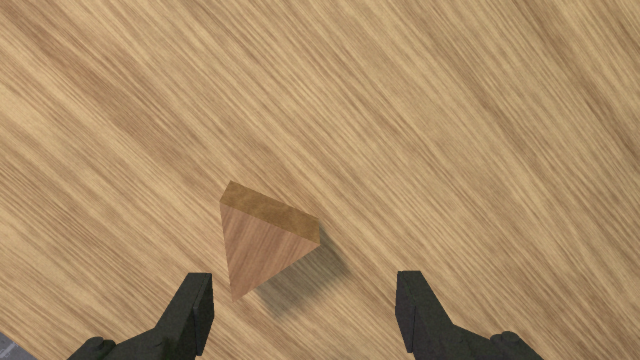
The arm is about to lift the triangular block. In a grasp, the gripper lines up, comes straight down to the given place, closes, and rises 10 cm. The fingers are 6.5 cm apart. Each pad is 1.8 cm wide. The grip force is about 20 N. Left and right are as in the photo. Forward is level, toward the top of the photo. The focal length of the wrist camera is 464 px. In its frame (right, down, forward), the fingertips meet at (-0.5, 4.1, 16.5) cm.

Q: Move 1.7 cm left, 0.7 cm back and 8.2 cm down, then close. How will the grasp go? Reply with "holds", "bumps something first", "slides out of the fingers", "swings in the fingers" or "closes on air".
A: holds

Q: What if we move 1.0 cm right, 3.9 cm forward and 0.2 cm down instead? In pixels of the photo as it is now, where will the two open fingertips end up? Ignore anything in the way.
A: (235, 189) and (429, 188)

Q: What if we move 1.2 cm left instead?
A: (179, 295) and (362, 293)

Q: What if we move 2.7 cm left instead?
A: (136, 295) and (321, 293)

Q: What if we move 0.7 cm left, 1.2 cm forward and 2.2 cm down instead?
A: (202, 237) and (368, 236)
